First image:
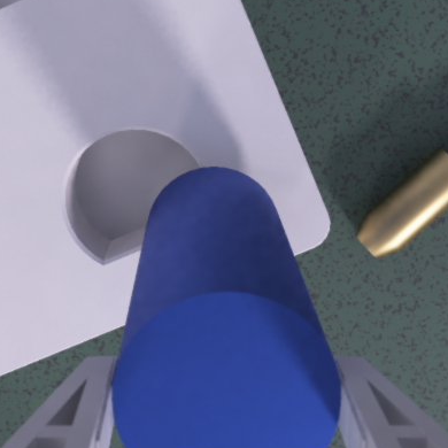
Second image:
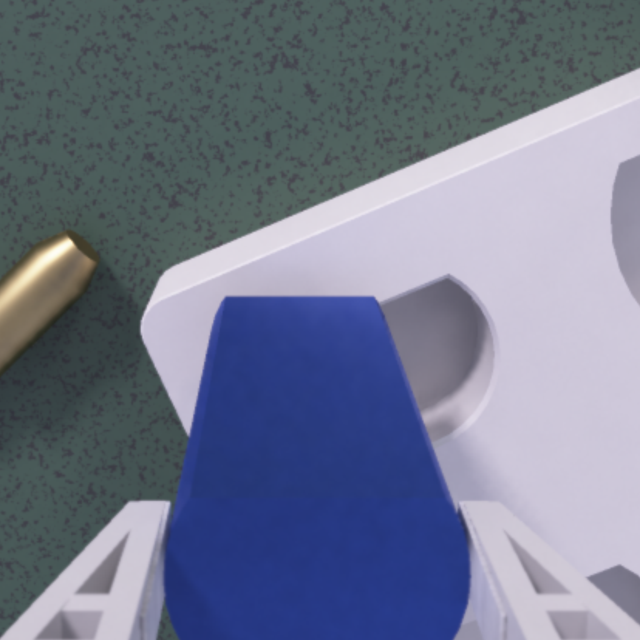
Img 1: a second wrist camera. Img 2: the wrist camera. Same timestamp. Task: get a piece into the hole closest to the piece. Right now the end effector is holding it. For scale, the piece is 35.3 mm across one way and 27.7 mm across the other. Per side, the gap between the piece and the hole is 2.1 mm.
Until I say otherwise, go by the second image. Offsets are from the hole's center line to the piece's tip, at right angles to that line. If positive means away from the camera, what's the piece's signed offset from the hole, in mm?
-11 mm
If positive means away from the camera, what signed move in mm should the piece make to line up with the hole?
+11 mm
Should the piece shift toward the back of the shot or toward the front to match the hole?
Toward the back
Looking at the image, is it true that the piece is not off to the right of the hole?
Yes
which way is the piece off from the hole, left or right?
left
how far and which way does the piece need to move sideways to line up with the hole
19 mm right
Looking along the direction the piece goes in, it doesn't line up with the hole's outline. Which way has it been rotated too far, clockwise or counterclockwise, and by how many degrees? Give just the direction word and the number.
clockwise 23
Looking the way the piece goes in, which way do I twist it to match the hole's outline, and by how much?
Counterclockwise, 23°
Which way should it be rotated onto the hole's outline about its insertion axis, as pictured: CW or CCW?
CCW
